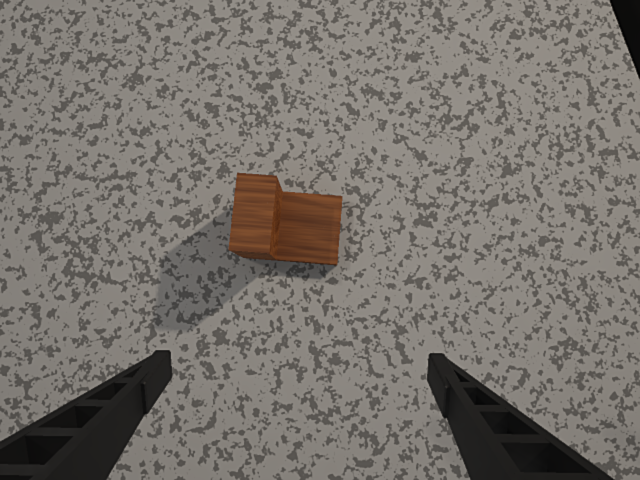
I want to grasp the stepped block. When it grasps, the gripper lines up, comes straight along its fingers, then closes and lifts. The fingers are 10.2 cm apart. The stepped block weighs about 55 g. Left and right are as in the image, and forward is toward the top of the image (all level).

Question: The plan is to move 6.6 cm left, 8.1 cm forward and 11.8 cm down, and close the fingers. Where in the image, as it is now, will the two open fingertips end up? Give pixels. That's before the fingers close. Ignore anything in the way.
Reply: [143, 220] and [288, 221]

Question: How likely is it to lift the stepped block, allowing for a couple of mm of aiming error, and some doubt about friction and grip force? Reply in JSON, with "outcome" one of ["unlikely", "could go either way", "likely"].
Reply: {"outcome": "likely"}

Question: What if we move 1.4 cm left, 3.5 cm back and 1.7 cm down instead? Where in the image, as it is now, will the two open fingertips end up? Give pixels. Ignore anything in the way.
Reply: [149, 441] and [387, 445]

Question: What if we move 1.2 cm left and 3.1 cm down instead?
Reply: [168, 354] and [385, 356]
